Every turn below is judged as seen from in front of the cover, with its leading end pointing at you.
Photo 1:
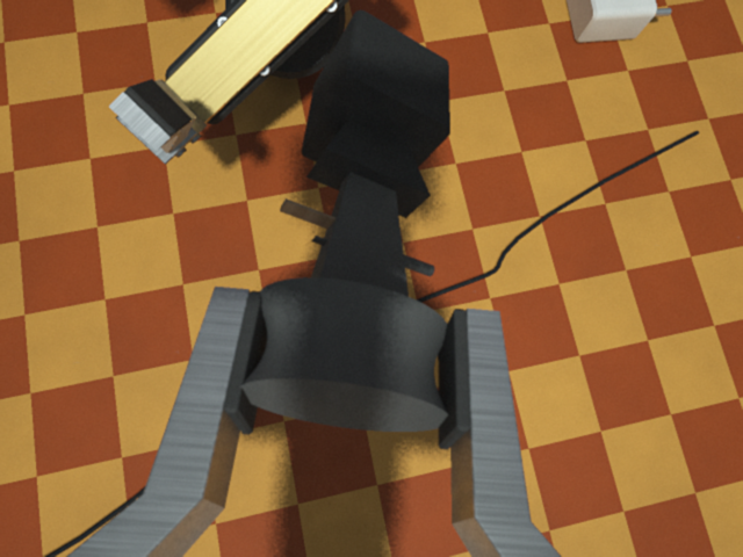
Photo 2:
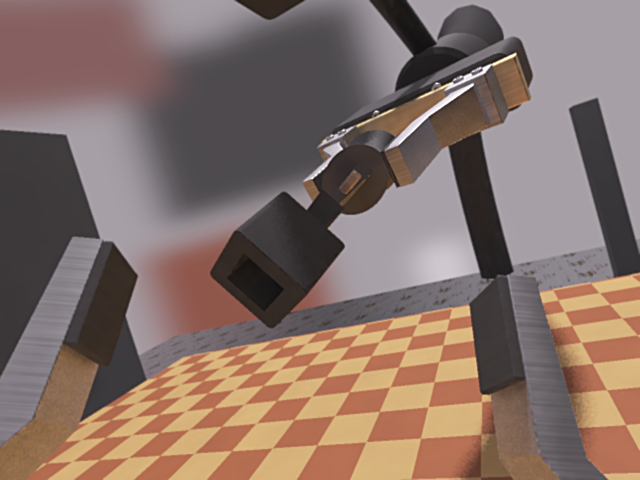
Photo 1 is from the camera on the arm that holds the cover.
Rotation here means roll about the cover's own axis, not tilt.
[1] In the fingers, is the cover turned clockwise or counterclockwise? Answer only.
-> counterclockwise
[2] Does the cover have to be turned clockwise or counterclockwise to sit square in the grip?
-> clockwise
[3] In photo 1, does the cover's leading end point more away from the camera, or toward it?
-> away
